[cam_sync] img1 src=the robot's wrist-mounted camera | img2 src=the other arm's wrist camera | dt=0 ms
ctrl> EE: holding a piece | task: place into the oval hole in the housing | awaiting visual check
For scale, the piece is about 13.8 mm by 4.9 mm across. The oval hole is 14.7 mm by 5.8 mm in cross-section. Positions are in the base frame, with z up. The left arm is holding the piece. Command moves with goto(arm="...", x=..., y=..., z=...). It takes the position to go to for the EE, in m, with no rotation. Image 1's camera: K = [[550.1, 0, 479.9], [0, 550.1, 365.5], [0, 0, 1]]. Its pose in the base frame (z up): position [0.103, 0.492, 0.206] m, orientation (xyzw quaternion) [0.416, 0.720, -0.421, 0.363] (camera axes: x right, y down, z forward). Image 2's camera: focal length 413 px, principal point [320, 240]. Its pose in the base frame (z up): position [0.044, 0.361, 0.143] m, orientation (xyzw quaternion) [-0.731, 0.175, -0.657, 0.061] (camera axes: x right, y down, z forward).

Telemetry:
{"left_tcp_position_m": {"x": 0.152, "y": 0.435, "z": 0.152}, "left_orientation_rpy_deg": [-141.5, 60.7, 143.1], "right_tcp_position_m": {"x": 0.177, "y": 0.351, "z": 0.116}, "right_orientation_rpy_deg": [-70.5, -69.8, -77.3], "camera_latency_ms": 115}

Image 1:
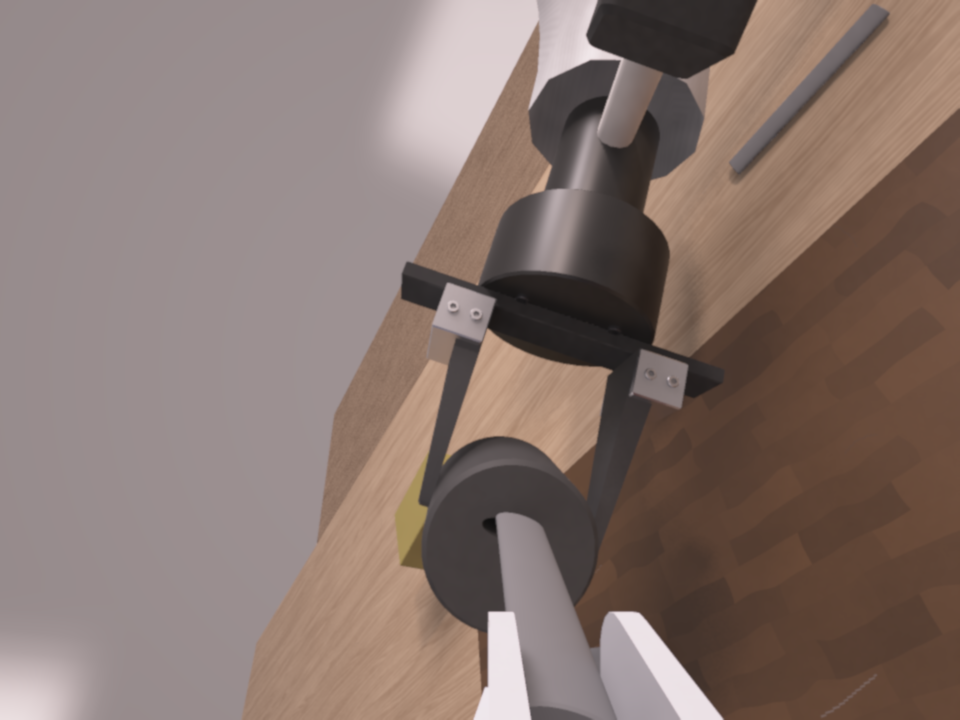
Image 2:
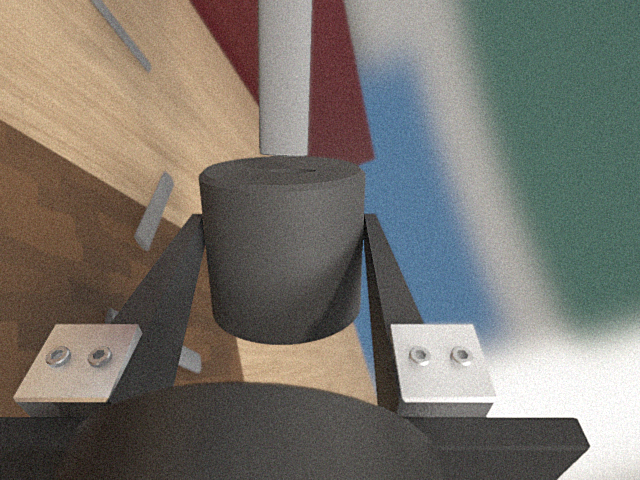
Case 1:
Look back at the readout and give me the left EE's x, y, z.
{"x": 0.152, "y": 0.435, "z": 0.152}
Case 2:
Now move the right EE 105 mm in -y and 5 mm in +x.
goto(arm="right", x=0.182, y=0.246, z=0.116)
